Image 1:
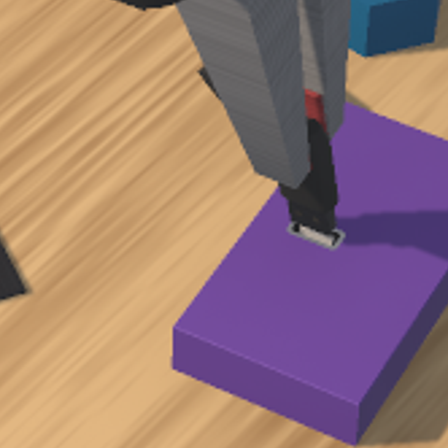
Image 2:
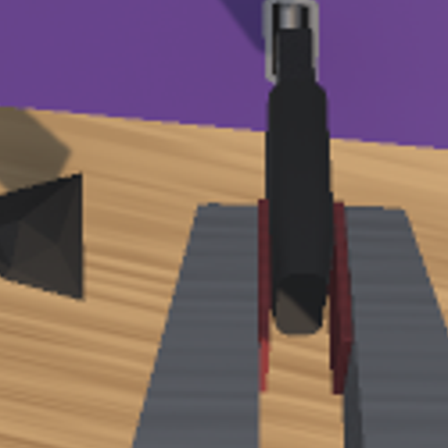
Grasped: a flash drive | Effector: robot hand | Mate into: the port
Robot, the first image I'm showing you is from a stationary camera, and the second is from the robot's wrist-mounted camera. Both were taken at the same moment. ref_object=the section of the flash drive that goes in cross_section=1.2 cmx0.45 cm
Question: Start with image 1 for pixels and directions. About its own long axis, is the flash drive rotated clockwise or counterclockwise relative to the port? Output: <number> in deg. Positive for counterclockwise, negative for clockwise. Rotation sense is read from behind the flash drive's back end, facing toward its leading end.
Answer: -3
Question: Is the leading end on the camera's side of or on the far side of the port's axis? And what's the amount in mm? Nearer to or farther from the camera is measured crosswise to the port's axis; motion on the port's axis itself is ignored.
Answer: 0.6 mm to the camera's side
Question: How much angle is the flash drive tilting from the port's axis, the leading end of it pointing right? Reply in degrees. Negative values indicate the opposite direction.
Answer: 8
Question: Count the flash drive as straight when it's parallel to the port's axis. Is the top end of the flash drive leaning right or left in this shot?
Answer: Left.
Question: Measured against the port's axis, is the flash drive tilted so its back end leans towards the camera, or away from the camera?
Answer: towards
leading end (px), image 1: (313, 223)
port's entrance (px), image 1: (316, 232)
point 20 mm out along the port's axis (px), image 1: (320, 179)
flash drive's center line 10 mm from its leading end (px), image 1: (310, 200)
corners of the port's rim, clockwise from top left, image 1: (299, 217), (341, 234), (332, 246), (290, 229)
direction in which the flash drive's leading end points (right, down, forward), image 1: [0.13, 0.58, 0.81]
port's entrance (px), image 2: (291, 42)
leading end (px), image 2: (293, 62)
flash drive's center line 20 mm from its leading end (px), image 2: (296, 167)
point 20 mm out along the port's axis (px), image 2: (267, 133)
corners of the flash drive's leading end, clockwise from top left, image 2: (279, 27), (312, 28), (306, 94), (274, 93)
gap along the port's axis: 3.9 mm
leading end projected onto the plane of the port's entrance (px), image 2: (297, 45)
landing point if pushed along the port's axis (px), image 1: (313, 233)
